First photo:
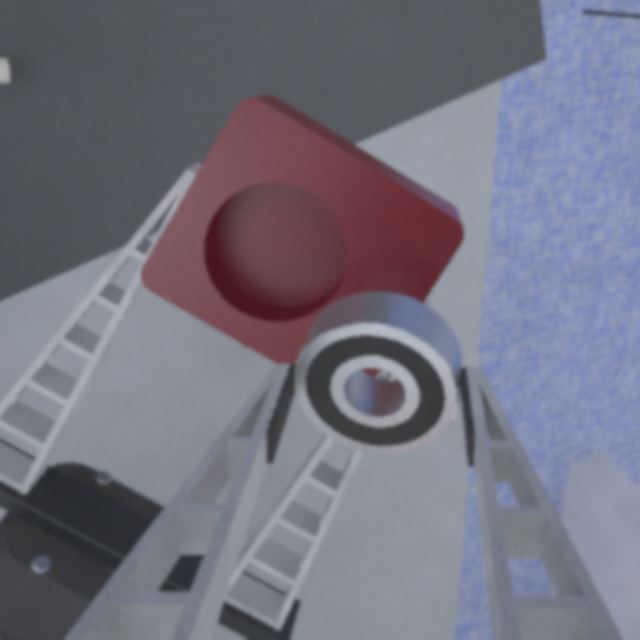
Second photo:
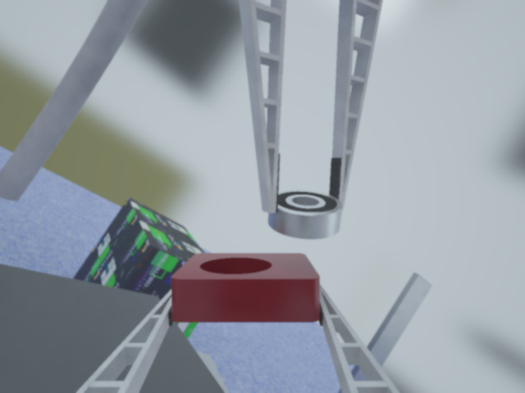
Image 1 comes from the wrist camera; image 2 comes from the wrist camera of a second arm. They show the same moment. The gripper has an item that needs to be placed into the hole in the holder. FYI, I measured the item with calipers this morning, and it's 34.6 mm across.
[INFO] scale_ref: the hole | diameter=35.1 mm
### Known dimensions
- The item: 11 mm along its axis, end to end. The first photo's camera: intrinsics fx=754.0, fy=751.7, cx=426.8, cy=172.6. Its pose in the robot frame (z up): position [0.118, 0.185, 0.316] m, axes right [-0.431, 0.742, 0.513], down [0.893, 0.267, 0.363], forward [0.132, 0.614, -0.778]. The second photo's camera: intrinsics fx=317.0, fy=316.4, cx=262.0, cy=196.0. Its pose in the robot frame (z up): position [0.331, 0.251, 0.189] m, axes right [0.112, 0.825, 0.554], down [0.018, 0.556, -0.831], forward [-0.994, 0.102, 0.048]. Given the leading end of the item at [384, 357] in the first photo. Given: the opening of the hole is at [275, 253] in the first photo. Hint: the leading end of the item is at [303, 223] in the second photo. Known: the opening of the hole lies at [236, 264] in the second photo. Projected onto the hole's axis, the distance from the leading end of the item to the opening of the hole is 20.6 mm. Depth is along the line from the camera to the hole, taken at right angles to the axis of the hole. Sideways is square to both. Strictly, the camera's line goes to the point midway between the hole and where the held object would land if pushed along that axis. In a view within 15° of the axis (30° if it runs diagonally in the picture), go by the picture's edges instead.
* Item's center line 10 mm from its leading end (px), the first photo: [376, 387]
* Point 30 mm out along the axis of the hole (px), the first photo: [248, 290]
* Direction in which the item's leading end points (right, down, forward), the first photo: [0.12, -0.42, 0.90]
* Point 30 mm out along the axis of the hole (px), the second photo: [236, 203]
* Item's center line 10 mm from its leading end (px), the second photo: [305, 203]
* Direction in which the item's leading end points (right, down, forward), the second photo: [-0.04, 0.95, 0.32]
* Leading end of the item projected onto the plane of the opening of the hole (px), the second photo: [303, 265]
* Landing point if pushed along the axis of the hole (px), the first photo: [387, 324]
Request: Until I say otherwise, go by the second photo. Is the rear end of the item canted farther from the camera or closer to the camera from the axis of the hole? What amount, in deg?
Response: 18° closer
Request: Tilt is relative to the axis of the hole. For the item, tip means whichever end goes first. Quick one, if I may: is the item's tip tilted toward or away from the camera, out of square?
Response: Away
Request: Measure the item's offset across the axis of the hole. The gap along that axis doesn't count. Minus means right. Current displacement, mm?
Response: -32.7 mm
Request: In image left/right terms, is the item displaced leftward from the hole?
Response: No
